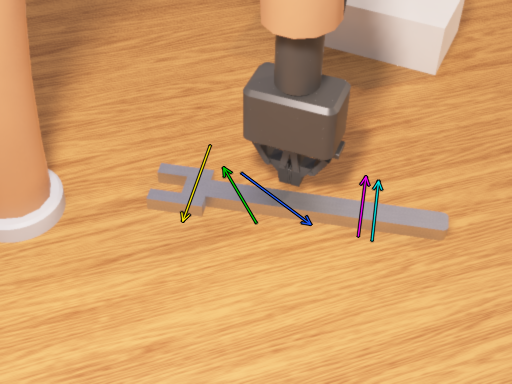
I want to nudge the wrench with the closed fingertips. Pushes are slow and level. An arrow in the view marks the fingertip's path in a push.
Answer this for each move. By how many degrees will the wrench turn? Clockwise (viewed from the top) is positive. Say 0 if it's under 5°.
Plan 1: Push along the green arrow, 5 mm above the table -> 20
